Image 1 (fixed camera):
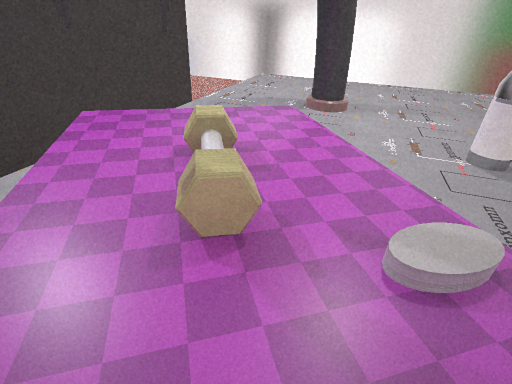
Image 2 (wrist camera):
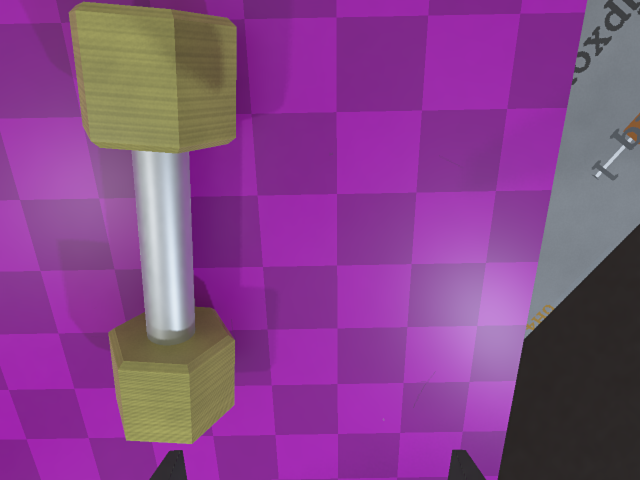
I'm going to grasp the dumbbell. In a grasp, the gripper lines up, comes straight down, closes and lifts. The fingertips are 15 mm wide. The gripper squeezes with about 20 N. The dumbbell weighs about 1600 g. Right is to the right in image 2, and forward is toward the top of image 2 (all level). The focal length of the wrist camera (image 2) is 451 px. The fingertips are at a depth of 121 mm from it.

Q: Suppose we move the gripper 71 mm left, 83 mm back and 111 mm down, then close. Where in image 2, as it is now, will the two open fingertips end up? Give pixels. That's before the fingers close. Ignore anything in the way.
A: [129, 406] and [255, 406]

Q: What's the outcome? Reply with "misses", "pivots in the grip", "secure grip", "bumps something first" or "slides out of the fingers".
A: bumps something first

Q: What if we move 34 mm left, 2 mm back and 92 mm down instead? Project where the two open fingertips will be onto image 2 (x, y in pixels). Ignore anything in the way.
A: [165, 299] and [321, 299]

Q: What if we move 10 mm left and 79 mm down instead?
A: [211, 309] and [376, 309]

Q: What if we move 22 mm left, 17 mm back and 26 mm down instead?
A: [146, 439] and [357, 438]

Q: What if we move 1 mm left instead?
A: [181, 466] and [445, 465]

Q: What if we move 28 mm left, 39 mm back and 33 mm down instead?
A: [144, 467] and [336, 467]
